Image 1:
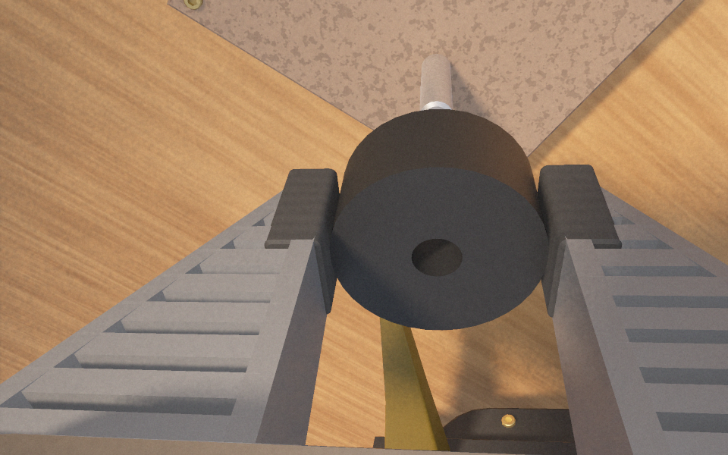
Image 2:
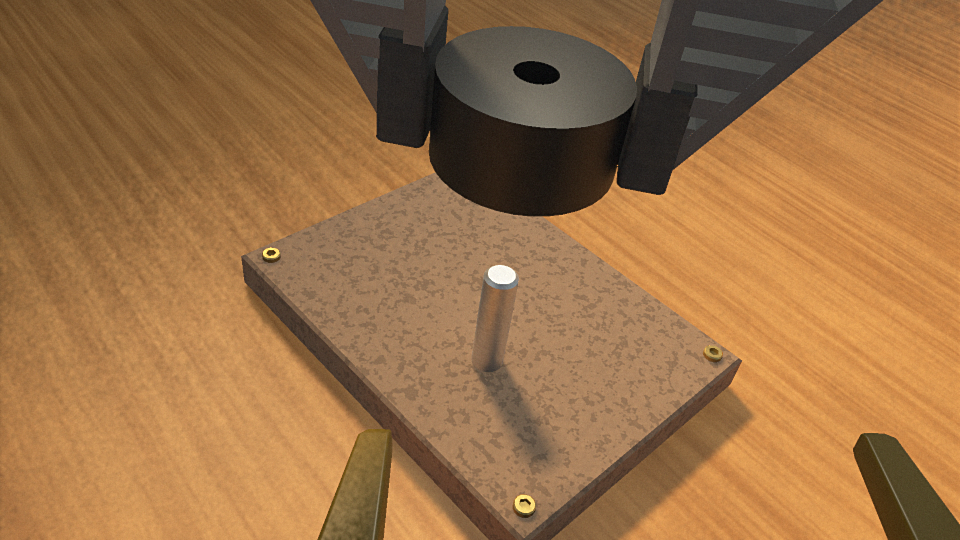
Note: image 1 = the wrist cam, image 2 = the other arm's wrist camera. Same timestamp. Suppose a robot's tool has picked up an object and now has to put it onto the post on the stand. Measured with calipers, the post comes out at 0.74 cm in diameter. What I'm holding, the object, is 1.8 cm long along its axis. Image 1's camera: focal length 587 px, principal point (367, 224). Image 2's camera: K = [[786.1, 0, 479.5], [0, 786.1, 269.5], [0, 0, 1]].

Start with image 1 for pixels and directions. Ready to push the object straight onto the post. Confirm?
Yes. It's lined up and straight, so slide it straight on.
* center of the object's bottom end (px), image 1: (436, 193)
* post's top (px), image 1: (436, 118)
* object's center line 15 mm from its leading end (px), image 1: (436, 247)
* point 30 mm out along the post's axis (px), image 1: (436, 198)
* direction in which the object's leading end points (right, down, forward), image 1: [0.09, -0.62, 0.78]
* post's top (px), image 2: (501, 274)
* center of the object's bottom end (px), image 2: (521, 159)
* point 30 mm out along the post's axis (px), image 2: (522, 154)
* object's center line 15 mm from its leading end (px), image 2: (534, 86)
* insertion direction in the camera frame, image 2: [-0.11, 0.74, 0.67]
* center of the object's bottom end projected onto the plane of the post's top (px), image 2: (502, 273)
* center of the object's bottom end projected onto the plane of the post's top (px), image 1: (436, 117)
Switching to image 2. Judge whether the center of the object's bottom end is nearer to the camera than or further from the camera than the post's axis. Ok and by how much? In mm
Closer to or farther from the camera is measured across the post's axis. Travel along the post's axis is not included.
further, 0.3 mm
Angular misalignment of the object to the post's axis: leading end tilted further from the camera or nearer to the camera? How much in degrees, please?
0 degrees
